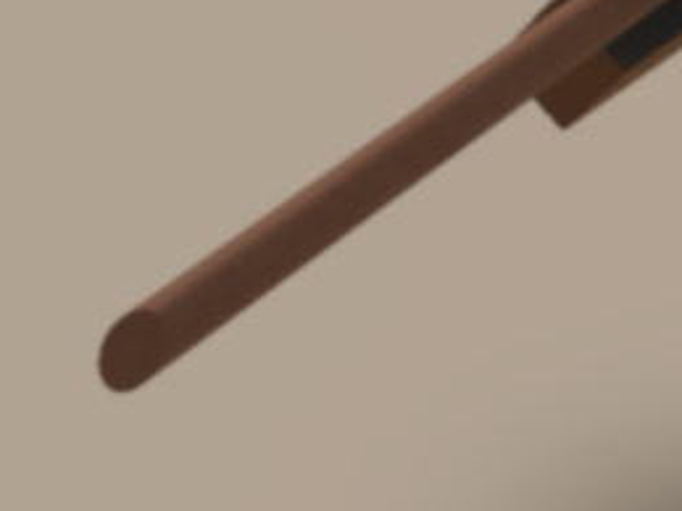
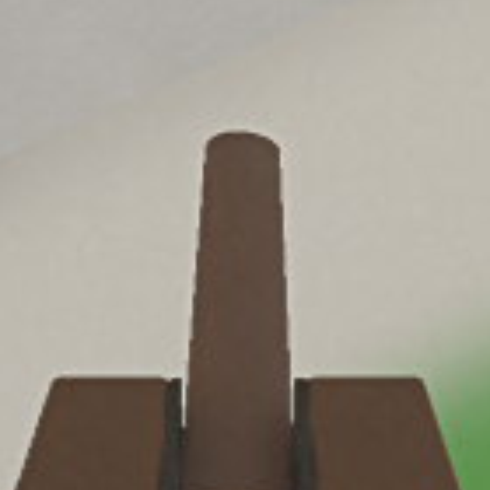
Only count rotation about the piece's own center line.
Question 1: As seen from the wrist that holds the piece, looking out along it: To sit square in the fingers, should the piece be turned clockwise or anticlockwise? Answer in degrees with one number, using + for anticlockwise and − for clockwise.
5
